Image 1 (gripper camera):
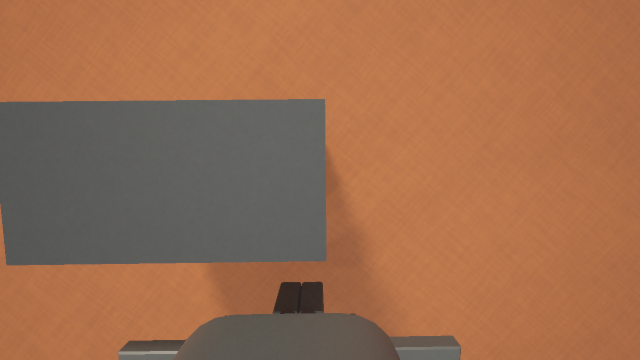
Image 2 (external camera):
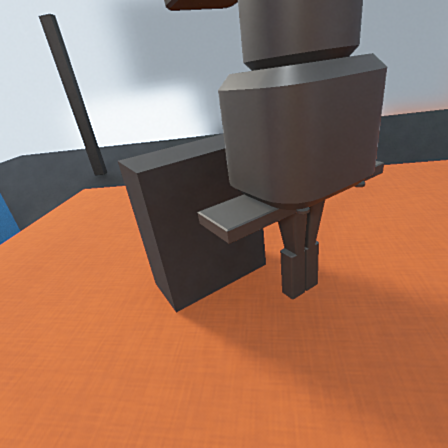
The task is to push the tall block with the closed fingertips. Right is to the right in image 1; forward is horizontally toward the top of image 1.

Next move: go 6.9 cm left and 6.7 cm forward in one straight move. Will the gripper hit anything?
Yes
